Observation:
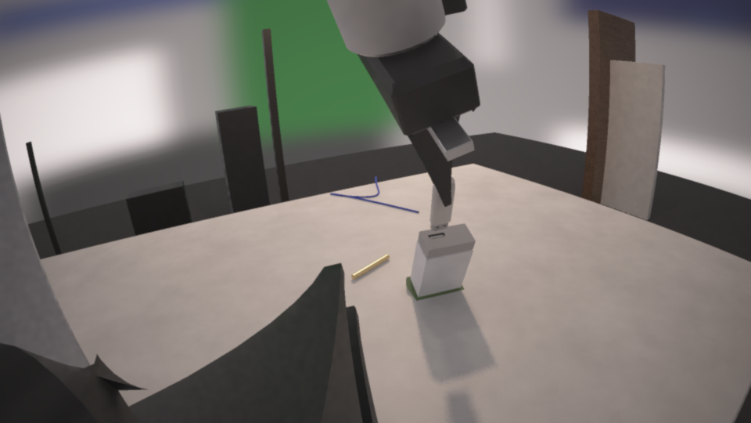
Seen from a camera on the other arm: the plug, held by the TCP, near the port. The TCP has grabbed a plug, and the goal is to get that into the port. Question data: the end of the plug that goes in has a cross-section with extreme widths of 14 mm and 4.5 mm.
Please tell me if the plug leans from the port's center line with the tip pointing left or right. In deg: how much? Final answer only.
right, 4°
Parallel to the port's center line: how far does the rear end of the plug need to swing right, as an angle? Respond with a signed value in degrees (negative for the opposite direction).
4
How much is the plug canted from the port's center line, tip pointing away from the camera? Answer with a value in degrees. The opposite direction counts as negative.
7
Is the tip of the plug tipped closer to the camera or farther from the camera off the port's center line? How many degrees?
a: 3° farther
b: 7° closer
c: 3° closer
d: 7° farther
d
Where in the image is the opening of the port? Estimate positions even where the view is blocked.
(437, 235)
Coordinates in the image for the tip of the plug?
(439, 227)
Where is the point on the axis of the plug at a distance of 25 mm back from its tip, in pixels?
(442, 205)
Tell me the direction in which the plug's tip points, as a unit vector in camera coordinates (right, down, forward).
[0.05, 0.68, 0.74]
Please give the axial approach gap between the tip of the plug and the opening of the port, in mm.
10.0 mm
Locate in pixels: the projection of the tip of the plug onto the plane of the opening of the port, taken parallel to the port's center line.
(437, 236)
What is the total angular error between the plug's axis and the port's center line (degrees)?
8°
